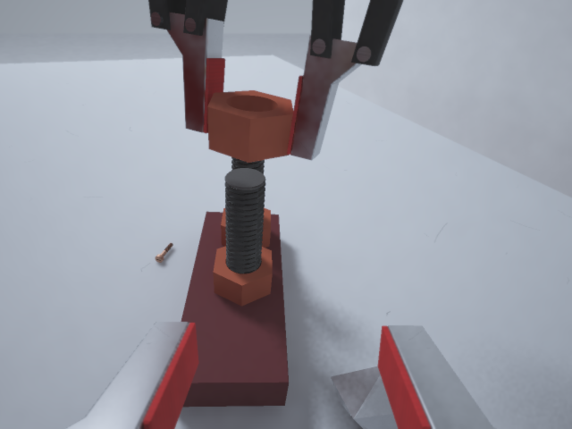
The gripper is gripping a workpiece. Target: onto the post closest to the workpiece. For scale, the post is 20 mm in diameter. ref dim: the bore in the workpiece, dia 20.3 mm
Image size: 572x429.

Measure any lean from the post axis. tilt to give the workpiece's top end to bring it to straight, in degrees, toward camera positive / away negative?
+2°
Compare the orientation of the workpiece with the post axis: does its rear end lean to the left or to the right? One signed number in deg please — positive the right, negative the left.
1
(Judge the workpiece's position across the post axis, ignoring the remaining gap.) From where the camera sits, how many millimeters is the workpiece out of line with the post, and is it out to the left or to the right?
1.8 mm, to the right
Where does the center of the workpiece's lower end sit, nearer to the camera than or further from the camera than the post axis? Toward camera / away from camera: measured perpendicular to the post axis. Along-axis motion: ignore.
nearer
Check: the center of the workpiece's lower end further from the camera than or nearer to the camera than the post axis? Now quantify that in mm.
nearer, 7.4 mm
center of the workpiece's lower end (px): x=250, y=143
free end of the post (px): x=245, y=177
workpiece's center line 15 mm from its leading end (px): x=252, y=108
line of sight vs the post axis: 60°
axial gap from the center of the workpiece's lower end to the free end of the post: 20.8 mm
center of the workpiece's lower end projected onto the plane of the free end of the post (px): x=249, y=185
